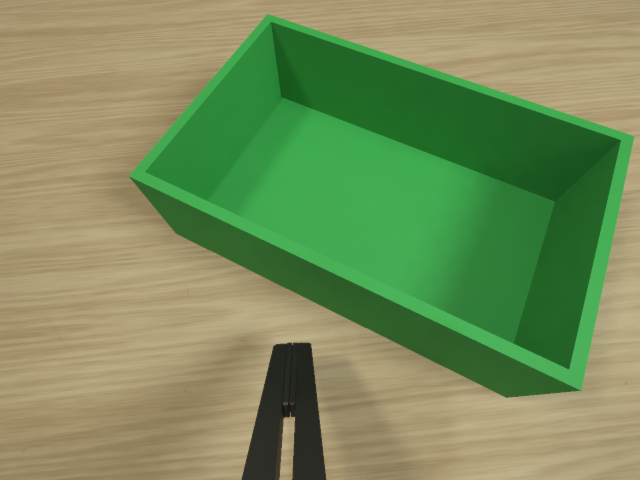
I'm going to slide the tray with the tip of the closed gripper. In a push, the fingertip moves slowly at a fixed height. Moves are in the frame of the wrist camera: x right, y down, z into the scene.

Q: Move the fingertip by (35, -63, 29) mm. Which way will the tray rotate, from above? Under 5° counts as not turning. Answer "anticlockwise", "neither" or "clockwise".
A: neither
